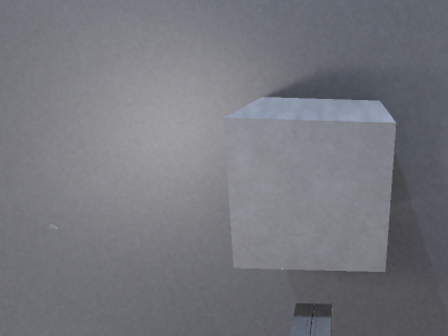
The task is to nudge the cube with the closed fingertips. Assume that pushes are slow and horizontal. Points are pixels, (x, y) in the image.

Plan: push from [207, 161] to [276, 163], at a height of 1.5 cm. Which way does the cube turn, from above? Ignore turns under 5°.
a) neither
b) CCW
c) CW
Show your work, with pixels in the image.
In the image, it goes mostly right.
The center of mass is at [316, 173]. Projected to the push's height, it's at [318, 164].
The push's line passes through the center of mass.
Pushing right, through the center of mass, slides it with almost no turn.
Answer: a
